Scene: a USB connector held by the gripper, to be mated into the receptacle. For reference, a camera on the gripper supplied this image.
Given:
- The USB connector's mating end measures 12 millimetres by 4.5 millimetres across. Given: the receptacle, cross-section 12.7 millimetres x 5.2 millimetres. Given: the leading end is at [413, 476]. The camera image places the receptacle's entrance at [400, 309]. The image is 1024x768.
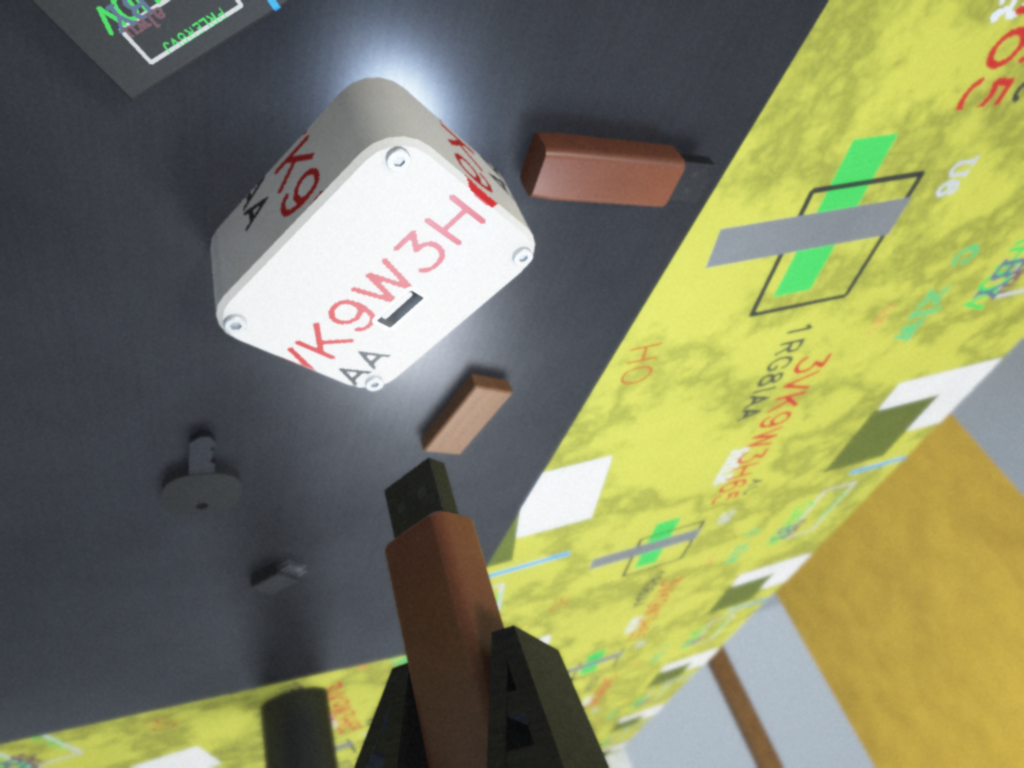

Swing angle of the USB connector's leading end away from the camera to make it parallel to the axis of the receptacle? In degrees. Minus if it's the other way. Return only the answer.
0
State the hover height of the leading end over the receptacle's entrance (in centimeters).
5.19 cm
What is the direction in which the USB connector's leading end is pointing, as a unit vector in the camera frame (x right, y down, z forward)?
[-0.29, -0.76, 0.58]
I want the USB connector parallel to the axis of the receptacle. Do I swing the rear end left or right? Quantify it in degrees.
right, 1 deg
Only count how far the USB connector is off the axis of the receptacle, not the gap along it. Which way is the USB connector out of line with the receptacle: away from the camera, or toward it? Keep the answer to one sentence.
It is out of line toward the camera.
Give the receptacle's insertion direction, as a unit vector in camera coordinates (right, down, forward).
[-0.31, -0.76, 0.57]
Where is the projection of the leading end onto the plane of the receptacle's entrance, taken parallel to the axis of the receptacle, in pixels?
[362, 288]
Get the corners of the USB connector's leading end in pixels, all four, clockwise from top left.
[383, 489], [428, 456], [444, 462], [400, 494]
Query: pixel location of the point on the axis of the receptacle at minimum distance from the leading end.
[456, 489]
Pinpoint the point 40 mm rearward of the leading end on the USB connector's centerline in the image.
[469, 696]
